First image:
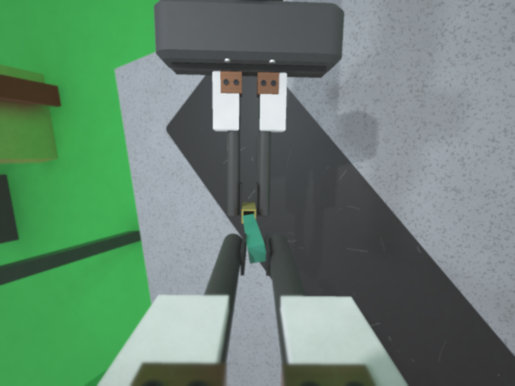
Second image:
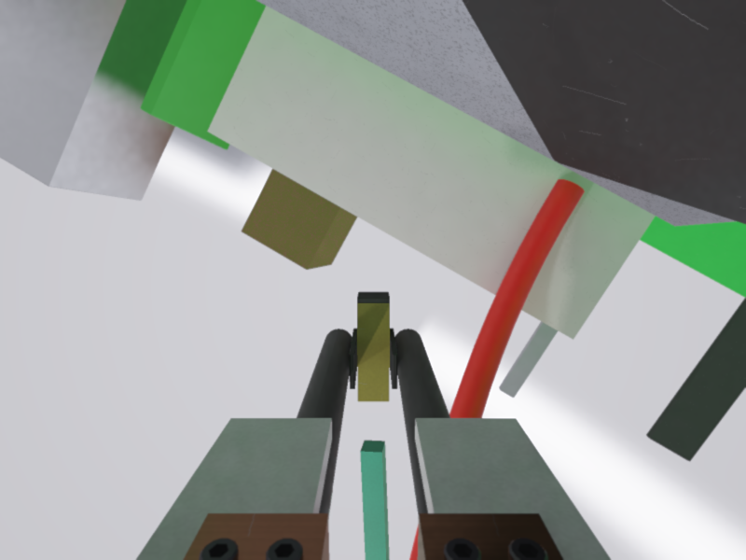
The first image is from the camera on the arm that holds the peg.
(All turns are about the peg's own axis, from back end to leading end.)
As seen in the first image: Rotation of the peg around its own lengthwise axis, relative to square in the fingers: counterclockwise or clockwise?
Counterclockwise

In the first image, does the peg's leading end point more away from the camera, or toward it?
Away
